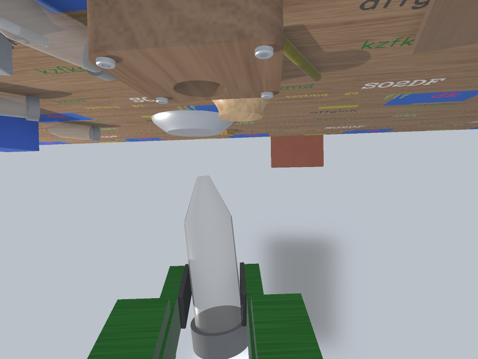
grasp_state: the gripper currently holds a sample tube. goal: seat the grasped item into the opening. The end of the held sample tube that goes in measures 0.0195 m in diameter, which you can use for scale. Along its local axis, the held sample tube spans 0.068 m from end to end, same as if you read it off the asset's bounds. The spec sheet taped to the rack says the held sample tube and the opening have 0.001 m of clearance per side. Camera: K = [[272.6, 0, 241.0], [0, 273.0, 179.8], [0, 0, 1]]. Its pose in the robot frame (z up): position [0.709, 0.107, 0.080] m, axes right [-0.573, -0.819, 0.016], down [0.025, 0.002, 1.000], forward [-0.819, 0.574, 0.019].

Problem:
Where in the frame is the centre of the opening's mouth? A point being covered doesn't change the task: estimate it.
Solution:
(200, 89)
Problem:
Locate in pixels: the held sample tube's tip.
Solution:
(203, 176)
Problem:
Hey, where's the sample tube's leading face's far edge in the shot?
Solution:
(203, 176)
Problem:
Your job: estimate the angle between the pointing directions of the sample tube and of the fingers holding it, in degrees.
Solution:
71°
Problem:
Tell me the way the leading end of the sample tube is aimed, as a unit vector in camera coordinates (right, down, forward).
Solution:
[-0.11, -0.99, -0.01]
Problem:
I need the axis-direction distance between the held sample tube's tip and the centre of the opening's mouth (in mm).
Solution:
35.2 mm
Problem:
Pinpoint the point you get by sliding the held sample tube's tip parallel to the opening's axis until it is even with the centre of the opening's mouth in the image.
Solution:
(201, 88)
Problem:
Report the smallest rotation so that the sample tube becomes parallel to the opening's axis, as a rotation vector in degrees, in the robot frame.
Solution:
[-5, 3, 0]
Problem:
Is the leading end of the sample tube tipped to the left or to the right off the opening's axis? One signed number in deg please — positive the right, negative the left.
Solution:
-5
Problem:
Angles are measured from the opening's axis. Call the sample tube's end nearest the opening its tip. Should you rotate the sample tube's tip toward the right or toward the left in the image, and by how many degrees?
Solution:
Toward the right, 5°
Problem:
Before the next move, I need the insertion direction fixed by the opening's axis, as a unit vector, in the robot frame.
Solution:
[0.00, 0.00, -1.00]
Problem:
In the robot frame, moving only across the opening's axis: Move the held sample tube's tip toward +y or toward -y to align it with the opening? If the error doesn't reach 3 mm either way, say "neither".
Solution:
neither
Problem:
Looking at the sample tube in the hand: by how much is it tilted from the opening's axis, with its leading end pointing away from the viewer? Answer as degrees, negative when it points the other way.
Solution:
1
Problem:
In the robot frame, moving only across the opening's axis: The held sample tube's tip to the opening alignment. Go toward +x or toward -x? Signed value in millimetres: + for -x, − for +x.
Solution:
0.5
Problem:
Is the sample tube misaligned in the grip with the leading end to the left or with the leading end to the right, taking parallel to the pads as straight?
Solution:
Left
